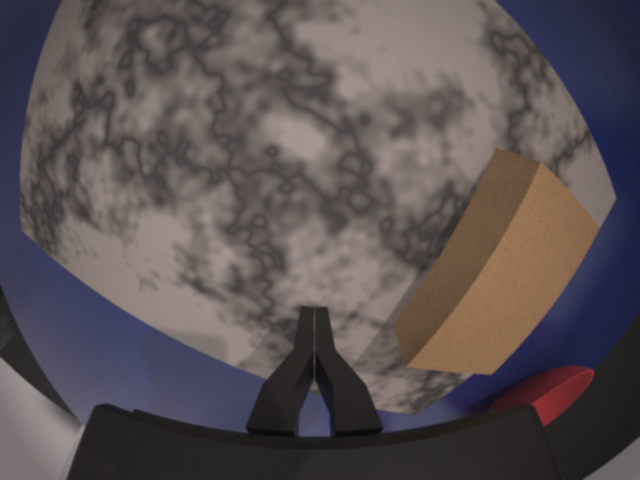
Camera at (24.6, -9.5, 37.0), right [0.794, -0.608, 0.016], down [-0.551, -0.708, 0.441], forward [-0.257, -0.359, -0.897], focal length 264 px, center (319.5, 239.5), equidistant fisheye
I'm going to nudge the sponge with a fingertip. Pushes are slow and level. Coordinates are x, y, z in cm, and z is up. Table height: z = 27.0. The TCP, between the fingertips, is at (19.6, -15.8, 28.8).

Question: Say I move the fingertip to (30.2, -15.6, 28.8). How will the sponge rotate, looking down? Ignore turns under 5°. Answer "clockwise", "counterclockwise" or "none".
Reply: clockwise
